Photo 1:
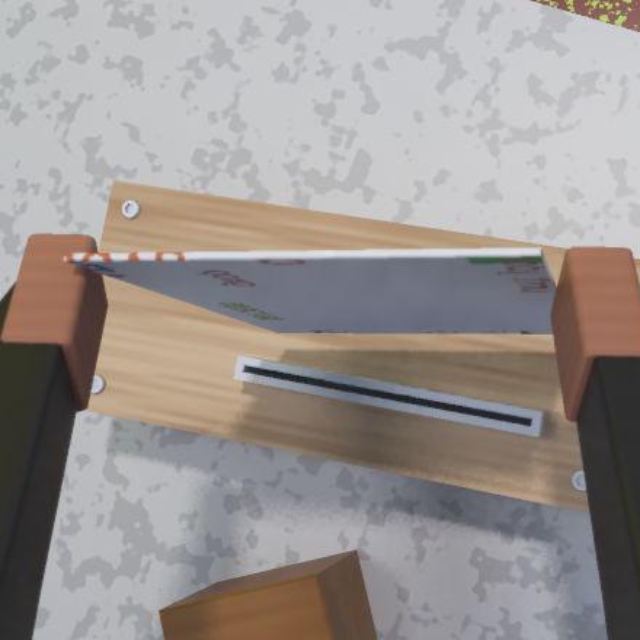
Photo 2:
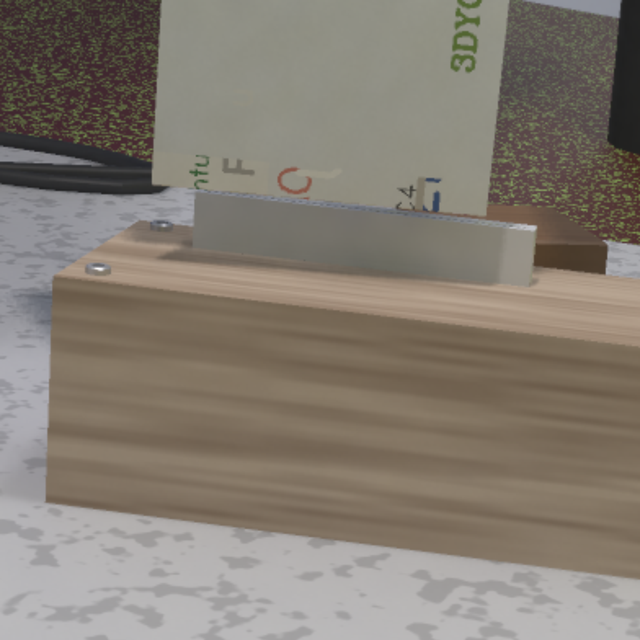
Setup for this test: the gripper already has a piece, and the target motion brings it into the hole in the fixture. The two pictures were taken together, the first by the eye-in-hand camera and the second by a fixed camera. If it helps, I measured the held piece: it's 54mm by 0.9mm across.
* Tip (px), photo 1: (421,331)
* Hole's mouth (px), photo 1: (383,394)
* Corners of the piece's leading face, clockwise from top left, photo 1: (285,328), (565,329), (565,334), (284,333)
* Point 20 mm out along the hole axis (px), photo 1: (360,395)
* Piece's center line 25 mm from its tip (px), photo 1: (395,316)
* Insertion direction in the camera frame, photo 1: [0.22, 0.16, 0.96]
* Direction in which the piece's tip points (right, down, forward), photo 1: [0.23, 0.20, 0.95]
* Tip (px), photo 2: (319,200)
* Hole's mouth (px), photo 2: (366,208)
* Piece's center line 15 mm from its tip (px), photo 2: (327,109)
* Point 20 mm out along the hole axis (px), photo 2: (375,89)
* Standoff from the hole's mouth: 3.0 mm
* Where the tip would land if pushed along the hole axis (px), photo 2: (318,218)
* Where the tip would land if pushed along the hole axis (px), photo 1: (423,332)
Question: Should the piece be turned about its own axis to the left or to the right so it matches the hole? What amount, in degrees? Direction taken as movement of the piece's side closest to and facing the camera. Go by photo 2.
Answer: 9.4 degrees left
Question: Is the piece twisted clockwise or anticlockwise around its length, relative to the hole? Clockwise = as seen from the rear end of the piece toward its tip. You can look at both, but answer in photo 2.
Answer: Anticlockwise
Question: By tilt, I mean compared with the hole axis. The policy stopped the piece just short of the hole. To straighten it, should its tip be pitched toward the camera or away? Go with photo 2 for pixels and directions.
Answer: Its tip should be pitched toward the camera.
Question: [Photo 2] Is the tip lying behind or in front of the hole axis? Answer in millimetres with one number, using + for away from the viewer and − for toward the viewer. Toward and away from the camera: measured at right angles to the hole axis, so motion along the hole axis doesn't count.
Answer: -11.3
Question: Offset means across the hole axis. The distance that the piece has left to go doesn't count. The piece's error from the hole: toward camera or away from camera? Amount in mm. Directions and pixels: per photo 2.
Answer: Toward camera, 11.3 mm.
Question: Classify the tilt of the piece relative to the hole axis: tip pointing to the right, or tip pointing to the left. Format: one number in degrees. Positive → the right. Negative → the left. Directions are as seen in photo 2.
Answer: -0.7
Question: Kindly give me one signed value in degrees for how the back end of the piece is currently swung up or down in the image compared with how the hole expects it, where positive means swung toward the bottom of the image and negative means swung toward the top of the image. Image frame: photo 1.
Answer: -2.6°
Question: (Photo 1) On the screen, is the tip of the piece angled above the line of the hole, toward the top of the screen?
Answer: No
